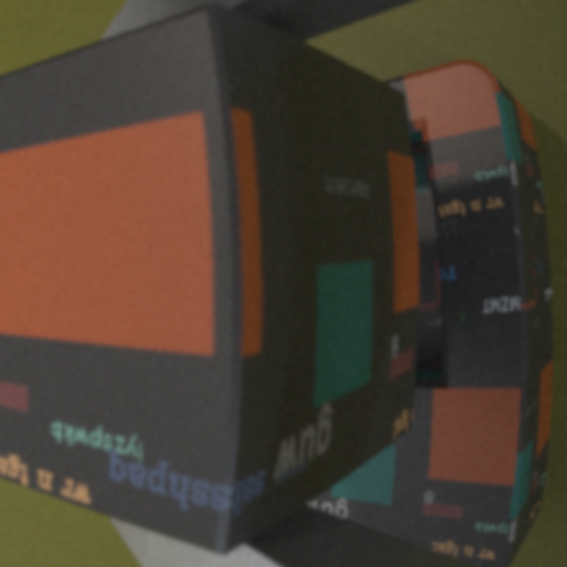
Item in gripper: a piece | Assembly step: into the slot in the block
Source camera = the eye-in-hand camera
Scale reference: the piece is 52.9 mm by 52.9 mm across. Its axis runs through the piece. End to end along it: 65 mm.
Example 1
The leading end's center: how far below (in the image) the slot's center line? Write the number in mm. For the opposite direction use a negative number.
-0.2

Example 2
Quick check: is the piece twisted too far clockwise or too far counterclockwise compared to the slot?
clockwise

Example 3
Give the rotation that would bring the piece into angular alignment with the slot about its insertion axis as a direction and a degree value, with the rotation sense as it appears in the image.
anticlockwise 4 deg

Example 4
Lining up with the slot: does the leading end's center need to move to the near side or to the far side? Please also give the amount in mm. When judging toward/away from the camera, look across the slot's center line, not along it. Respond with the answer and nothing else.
far side, 10.1 mm

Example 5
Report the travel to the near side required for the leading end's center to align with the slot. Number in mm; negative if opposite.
-10.1

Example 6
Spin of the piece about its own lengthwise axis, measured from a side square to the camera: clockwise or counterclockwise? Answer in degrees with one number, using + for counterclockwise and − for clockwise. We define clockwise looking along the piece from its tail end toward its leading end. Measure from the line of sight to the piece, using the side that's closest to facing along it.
-3

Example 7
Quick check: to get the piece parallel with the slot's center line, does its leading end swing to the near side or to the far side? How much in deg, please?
near side, 2°

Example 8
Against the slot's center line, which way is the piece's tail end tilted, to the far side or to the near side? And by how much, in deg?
near side, 2°

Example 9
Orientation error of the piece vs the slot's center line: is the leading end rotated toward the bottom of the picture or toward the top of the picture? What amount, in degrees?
up, 1°

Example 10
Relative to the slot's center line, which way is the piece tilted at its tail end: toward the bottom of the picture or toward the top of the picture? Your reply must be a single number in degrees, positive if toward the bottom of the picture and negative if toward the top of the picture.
1
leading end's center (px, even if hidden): (288, 263)
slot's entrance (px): (336, 263)
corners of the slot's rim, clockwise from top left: (238, 168), (419, 127), (439, 379), (252, 376)
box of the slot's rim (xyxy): [238, 127, 439, 379]
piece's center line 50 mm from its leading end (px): (124, 275)
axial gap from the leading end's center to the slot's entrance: 45.4 mm
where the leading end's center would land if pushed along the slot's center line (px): (373, 261)
